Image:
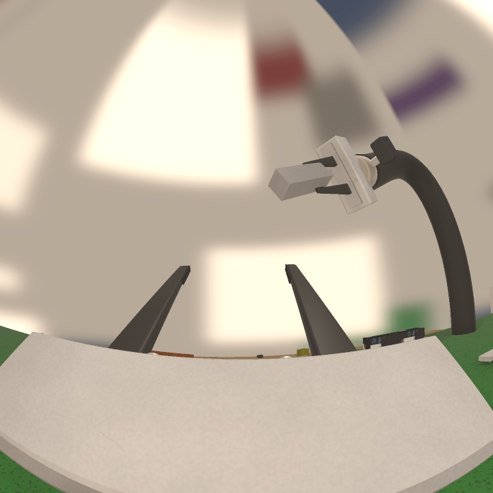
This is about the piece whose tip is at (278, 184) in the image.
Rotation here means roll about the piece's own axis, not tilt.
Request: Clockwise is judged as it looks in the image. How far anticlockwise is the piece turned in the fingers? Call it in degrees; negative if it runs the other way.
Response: +21
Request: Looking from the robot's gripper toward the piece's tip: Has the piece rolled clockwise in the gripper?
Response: yes
